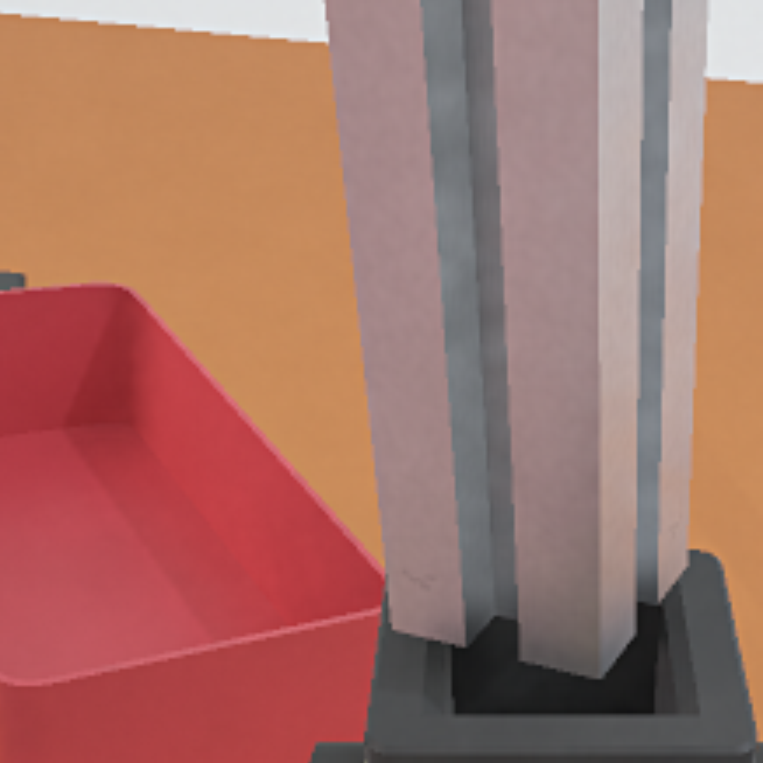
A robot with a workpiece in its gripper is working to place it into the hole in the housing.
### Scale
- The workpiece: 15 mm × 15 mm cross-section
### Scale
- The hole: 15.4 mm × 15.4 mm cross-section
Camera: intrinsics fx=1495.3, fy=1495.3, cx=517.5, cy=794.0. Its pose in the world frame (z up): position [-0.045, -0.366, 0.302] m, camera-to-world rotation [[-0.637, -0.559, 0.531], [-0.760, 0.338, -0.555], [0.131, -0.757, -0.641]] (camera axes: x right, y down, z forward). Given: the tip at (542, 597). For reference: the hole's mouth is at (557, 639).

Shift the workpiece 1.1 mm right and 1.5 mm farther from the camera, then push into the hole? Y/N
No. That move goes the wrong way. Swing the workpiece's back end 2° right, pivoting on its tip. Turn it 26° counterclockwise, as seen from its back end. Shift the workpiece 1.1 mm right and 1.5 mm closer to the camera. Then slide it straight in.
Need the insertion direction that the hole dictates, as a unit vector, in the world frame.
[-0.10, -0.09, -0.99]
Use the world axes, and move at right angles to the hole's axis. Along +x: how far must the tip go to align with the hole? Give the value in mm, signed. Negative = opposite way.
-1.8
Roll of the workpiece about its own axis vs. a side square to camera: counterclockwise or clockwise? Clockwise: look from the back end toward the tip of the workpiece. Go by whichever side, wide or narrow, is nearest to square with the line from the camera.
Clockwise
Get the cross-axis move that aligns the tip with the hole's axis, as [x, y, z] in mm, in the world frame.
[-1.8, 0.2, 0.2]
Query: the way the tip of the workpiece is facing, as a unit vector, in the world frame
[-0.12, -0.11, -0.99]
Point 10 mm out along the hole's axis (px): (560, 506)
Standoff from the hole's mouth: 2.4 mm
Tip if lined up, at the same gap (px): (558, 608)
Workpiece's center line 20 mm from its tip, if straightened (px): (546, 307)
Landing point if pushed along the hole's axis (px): (542, 627)
